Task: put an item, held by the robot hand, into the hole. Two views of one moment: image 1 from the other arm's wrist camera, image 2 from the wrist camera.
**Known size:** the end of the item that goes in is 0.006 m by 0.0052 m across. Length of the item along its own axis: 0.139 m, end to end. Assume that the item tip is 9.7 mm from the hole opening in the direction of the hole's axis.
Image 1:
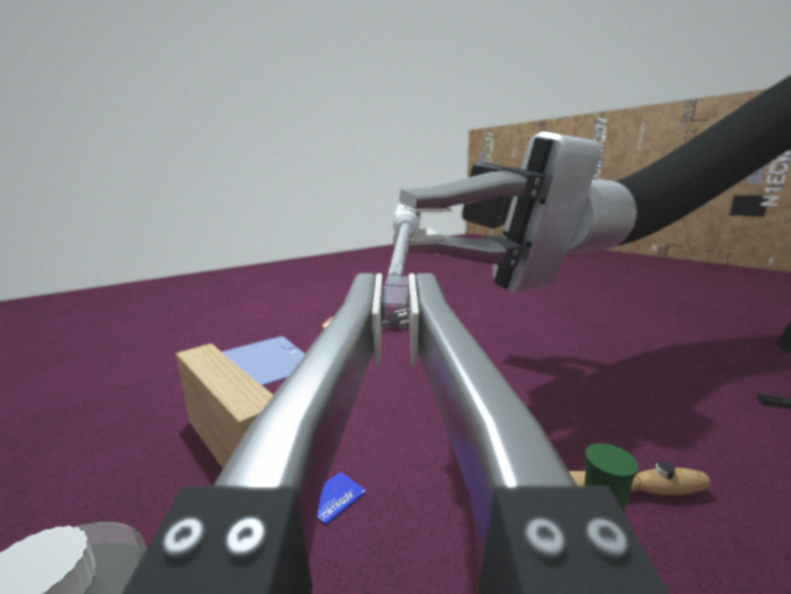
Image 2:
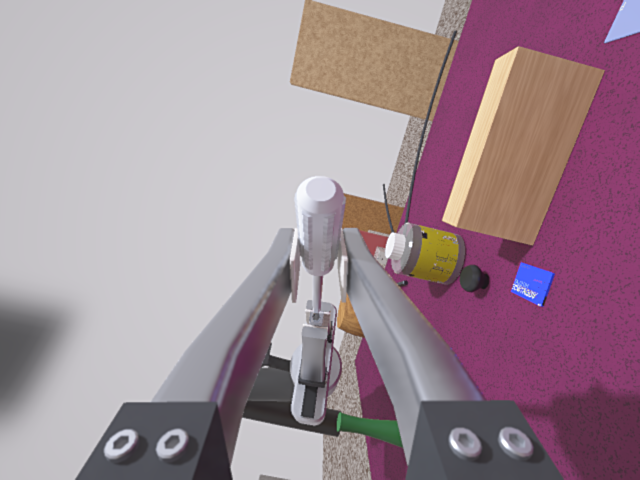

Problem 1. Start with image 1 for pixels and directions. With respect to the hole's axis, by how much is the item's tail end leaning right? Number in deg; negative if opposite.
0
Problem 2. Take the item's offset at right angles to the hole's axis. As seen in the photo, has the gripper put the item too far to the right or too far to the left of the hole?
It has put it too far to the left.
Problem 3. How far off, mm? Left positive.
2.4 mm
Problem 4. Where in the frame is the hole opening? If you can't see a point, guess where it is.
(398, 287)
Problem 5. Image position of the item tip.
(394, 277)
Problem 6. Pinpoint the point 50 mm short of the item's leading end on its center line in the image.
(402, 242)
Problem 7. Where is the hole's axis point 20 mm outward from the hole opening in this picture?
(402, 268)
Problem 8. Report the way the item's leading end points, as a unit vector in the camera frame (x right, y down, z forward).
[-0.08, 0.43, -0.90]
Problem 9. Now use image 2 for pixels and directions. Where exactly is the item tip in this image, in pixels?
(316, 309)
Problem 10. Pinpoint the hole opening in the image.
(316, 316)
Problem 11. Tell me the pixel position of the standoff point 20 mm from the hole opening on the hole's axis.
(316, 308)
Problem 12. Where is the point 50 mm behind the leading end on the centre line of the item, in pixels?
(317, 284)
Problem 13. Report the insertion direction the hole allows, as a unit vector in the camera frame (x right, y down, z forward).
[0.00, 0.49, 0.87]
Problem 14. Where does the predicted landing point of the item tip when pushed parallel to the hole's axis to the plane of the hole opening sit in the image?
(316, 313)
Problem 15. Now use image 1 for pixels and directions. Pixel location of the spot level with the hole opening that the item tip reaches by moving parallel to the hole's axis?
(392, 287)
